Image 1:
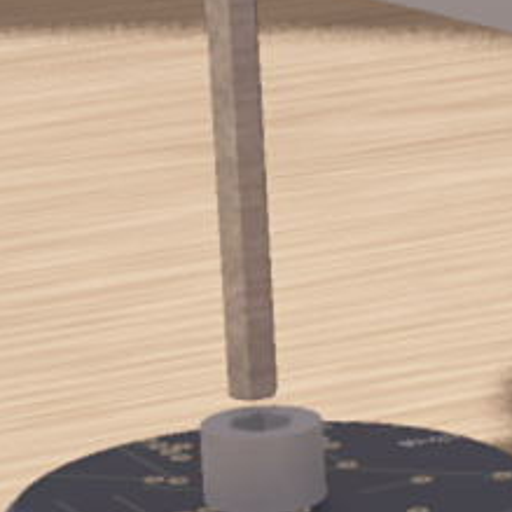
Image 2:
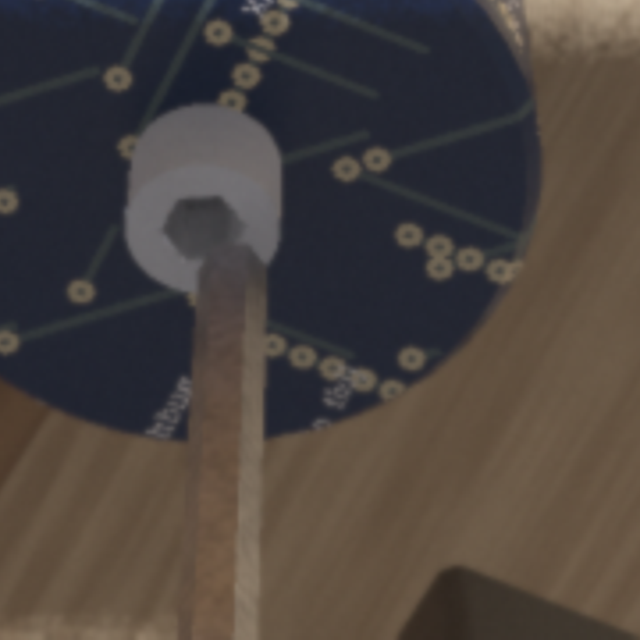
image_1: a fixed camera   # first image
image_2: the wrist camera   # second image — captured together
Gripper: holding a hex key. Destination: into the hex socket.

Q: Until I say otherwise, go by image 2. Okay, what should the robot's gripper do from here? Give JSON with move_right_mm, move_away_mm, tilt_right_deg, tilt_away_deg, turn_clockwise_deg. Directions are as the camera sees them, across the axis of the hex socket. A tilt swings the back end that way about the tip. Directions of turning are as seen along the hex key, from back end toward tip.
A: {"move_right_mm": -1.9, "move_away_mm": -1.3, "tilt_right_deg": 0, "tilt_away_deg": 0, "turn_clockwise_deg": -1}
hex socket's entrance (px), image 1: [261, 421]
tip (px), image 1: [253, 395]
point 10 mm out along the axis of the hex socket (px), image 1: [253, 292]
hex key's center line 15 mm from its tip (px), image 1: [242, 201]
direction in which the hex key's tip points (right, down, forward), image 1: [0.03, 0.97, 0.25]
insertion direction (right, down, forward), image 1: [0.03, 0.97, 0.25]
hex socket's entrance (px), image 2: [202, 229]
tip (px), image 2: [232, 266]
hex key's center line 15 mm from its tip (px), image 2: [224, 446]
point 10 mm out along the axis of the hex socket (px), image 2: [195, 343]
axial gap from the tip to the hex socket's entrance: 1.5 mm
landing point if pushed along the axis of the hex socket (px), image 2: [233, 249]
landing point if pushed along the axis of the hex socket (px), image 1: [254, 413]
